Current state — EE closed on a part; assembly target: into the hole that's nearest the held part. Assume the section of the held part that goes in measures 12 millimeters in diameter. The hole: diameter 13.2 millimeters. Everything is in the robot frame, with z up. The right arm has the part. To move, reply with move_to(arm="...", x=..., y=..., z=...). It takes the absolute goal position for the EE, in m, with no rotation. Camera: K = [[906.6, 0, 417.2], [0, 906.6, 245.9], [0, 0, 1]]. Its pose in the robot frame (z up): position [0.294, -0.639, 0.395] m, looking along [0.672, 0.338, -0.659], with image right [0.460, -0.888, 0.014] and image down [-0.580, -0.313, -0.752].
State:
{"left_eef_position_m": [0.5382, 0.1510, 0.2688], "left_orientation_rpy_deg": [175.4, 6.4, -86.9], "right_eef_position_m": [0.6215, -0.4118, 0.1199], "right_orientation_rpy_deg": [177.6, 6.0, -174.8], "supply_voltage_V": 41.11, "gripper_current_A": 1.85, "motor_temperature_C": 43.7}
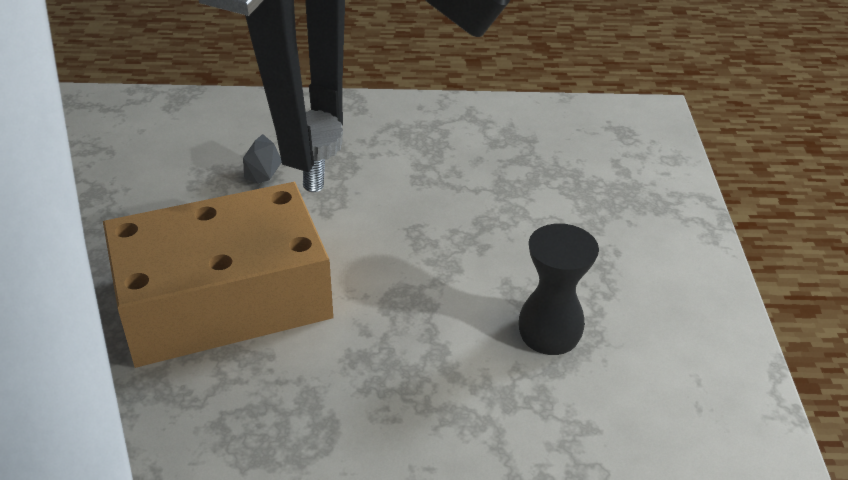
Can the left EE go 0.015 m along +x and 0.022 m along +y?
move_to(arm="left", x=0.5532, y=0.1730, z=0.2688)
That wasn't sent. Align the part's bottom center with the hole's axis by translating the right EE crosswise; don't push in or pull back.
move_to(arm="right", x=0.6139, y=-0.4049, z=0.1199)
